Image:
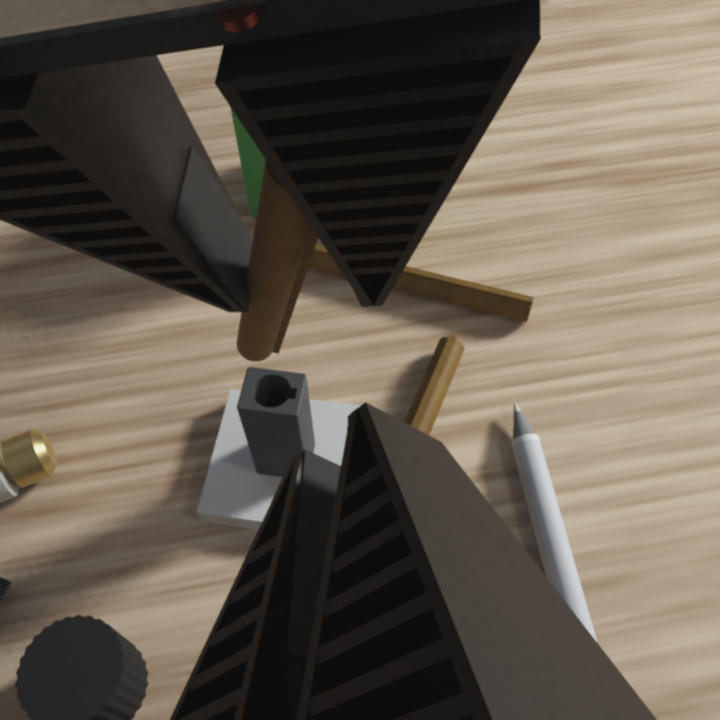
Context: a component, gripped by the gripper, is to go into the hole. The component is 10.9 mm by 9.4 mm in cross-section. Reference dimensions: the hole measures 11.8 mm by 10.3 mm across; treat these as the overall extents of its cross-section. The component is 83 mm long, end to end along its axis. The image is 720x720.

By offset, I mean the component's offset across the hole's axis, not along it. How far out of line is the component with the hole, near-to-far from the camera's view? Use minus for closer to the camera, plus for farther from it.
+3.8 mm

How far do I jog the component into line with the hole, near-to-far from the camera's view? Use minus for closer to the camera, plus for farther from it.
-3.8 mm

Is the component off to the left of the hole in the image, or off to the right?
It's off to the left.

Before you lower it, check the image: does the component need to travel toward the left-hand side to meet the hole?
No

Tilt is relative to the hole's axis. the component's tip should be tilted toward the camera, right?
yes

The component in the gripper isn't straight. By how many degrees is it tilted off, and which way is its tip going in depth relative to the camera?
17.2°, tip away from the camera

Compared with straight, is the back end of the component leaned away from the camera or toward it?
Toward the camera

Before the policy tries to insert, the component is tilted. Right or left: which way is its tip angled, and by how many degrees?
Left, 8.3 degrees

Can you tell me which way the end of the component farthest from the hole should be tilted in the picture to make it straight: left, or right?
Left

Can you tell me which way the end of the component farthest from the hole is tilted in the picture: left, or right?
Right
